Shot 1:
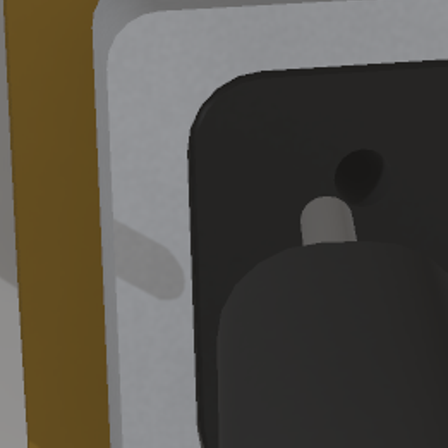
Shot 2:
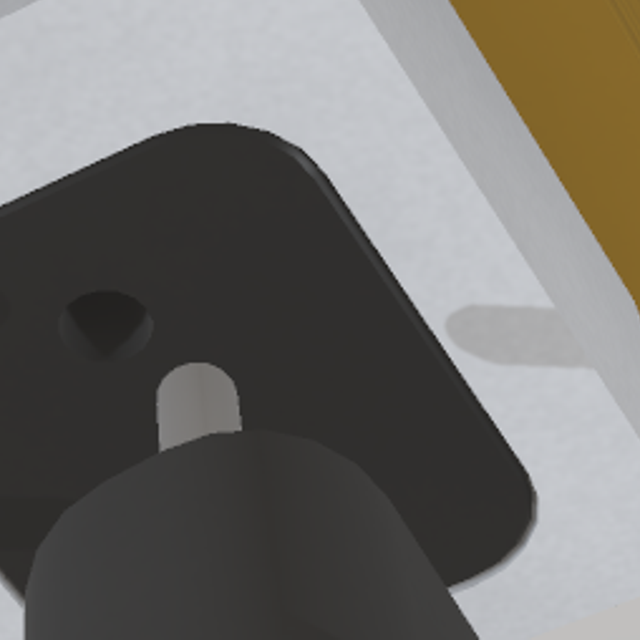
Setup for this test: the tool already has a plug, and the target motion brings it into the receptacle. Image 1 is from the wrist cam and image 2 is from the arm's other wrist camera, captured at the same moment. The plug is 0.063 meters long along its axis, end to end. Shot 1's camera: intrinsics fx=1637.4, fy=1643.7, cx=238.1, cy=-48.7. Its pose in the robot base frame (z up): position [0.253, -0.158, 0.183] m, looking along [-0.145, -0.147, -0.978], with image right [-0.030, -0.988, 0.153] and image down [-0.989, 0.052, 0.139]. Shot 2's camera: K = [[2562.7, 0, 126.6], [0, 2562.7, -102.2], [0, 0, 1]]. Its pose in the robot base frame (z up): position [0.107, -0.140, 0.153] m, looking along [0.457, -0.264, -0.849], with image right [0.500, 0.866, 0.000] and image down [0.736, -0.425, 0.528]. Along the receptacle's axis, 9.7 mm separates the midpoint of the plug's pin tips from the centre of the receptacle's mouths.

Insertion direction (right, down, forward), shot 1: [-0.15, -0.14, 0.98]
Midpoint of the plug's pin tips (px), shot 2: [282, 522]
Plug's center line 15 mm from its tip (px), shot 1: [341, 419]
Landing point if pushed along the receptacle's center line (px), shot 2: [274, 401]
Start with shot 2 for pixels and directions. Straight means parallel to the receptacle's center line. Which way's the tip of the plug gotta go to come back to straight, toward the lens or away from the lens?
Toward
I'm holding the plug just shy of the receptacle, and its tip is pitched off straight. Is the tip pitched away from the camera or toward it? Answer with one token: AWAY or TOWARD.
AWAY
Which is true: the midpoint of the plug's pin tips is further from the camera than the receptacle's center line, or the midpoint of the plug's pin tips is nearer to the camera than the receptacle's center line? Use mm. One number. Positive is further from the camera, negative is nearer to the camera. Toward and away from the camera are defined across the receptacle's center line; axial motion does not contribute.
-2.1
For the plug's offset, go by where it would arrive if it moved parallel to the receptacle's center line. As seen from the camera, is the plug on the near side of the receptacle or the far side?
near
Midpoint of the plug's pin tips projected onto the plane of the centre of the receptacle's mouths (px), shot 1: [305, 278]
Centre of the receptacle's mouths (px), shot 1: [365, 278]
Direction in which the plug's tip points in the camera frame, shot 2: [-0.02, -0.32, 0.95]
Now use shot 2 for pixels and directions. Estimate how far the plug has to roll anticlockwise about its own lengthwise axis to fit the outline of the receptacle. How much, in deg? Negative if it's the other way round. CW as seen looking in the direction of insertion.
-1
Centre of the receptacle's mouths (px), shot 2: [186, 432]
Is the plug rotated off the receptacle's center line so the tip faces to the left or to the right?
Left
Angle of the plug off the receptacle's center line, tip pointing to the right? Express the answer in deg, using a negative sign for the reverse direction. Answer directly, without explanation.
-2
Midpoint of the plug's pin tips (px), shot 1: [326, 315]
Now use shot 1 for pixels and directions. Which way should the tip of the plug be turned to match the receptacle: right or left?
Left
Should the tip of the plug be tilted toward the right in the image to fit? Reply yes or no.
no
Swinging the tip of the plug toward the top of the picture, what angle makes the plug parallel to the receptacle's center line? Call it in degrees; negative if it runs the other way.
-11
